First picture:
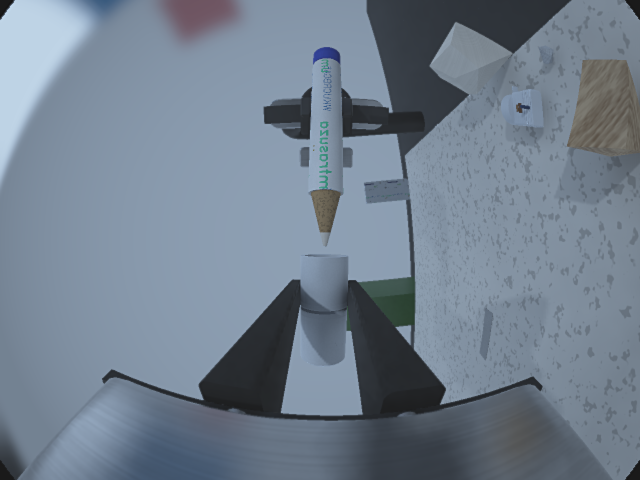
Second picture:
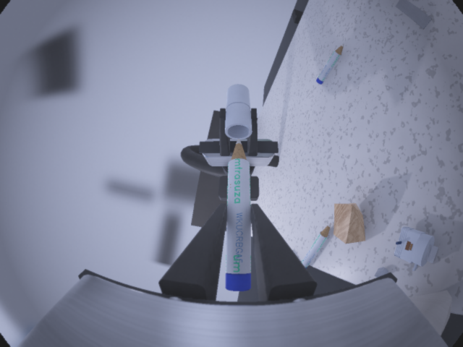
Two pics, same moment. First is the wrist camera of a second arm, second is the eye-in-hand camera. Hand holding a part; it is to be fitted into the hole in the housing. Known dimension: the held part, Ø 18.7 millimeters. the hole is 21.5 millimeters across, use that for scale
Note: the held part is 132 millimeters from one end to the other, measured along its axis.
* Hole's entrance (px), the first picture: (324,255)
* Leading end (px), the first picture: (325,246)
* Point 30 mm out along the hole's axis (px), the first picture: (325,200)
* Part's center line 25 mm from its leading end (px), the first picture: (325,199)
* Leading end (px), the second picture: (238,139)
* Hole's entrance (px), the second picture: (238,132)
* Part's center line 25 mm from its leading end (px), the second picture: (238,161)
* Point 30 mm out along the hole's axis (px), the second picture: (238,159)
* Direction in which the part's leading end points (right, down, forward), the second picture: [0.02, -0.89, 0.45]
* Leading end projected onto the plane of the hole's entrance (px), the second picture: (238,134)
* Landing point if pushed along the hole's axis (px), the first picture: (324,256)

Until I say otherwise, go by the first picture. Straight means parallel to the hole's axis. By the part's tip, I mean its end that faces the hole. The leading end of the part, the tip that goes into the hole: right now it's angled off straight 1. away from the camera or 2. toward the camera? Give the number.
2

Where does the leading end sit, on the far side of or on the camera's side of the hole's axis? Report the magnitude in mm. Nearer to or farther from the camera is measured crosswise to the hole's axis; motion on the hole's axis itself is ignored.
4.8 mm to the camera's side

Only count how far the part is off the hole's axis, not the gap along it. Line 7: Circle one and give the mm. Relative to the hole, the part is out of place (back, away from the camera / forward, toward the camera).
Forward, toward the camera, 4.8 mm

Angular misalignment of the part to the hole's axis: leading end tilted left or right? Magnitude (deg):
0°
